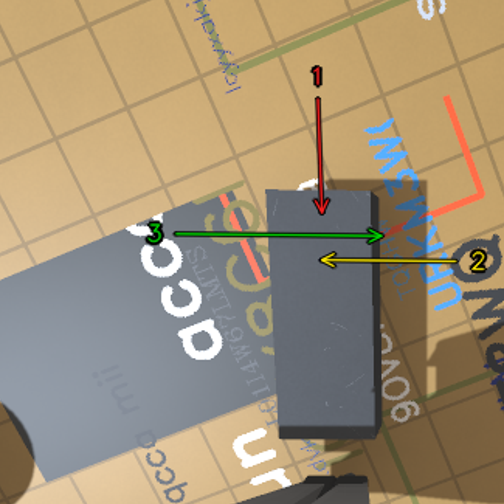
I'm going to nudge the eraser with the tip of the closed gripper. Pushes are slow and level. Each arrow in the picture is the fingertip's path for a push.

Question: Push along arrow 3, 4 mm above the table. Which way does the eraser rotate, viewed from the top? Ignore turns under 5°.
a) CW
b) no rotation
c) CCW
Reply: a
